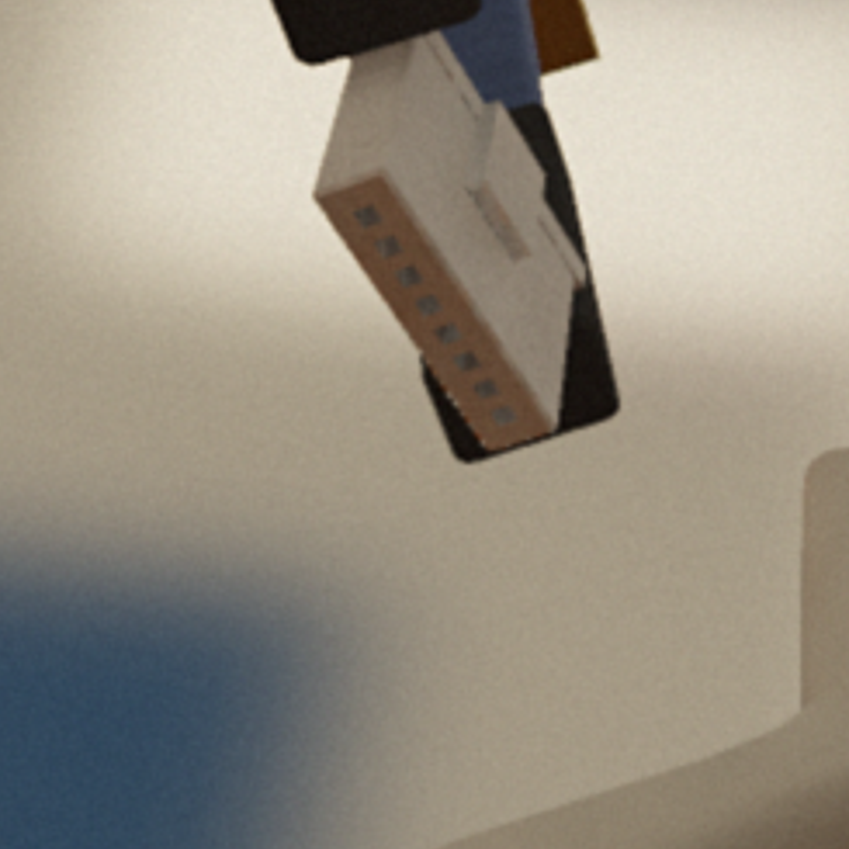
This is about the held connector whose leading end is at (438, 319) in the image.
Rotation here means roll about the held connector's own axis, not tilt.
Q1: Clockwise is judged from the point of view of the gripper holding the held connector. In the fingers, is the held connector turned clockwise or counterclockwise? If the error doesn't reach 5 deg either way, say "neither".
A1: Clockwise
